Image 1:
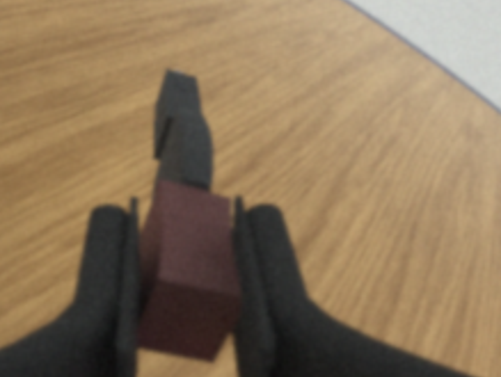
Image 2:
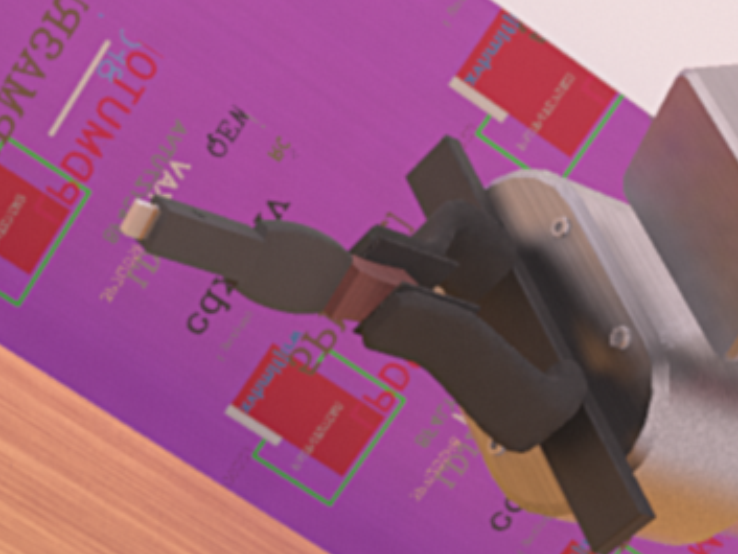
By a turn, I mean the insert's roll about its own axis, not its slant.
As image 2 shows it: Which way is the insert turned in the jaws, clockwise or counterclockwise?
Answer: counterclockwise
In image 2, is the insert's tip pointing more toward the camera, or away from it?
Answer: toward
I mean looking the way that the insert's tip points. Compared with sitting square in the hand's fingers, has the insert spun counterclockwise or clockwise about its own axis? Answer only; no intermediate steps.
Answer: clockwise
